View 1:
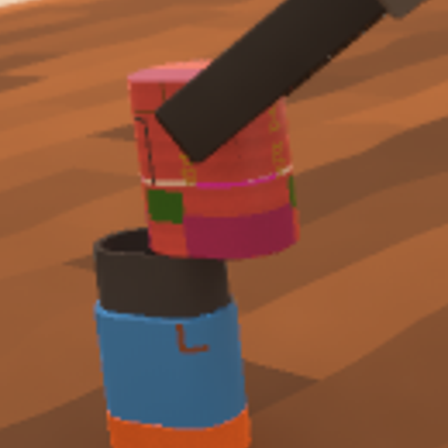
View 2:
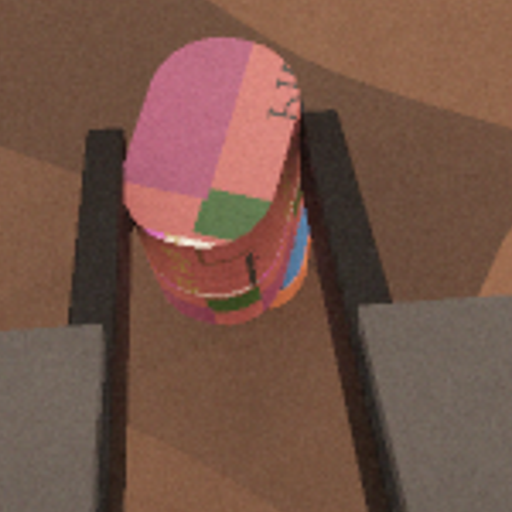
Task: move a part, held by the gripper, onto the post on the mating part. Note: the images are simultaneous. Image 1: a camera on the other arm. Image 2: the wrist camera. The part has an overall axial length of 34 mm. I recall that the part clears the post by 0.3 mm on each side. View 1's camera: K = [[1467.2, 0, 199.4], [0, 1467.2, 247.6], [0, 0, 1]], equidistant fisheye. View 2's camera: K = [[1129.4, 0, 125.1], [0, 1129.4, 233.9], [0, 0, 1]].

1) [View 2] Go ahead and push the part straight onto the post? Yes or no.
No. Turn the part 3° counterclockwise, as seen from its upper end. Move the part 5.0 mm right and 14.4 mm farther from the camera. Then guide it straight on.
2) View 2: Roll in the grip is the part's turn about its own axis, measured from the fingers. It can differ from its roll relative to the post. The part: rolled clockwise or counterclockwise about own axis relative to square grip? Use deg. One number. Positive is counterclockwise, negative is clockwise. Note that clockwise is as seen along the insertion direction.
-20
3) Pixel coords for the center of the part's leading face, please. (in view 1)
(224, 242)
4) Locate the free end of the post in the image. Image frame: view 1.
(157, 241)
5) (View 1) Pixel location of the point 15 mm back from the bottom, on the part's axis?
(215, 168)
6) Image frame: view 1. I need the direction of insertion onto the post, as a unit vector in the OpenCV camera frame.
[0.10, 0.95, 0.29]
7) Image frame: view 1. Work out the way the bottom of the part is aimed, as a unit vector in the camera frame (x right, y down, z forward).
[0.13, 0.95, 0.27]
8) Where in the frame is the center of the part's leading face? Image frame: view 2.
(230, 233)
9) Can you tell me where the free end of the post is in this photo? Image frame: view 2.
(245, 147)
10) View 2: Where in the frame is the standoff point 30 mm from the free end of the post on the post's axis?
(229, 60)
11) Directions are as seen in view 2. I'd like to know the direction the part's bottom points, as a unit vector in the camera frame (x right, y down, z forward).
[0.16, 0.36, 0.92]
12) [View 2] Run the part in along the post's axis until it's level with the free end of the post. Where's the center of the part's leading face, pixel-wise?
(230, 234)
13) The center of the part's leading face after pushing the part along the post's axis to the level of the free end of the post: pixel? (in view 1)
(225, 245)
